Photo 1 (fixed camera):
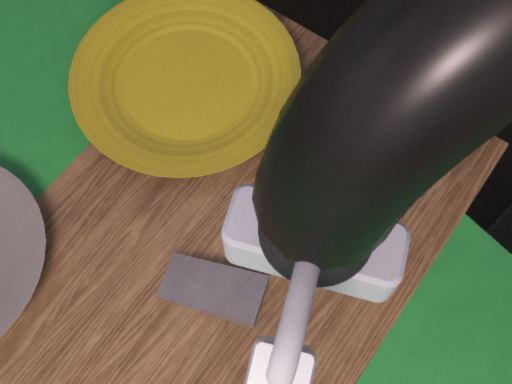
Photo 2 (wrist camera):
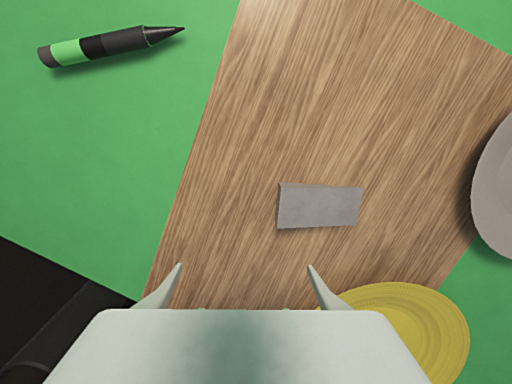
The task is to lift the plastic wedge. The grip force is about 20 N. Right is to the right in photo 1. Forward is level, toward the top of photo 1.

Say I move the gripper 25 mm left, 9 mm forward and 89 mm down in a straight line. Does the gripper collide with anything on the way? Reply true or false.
false
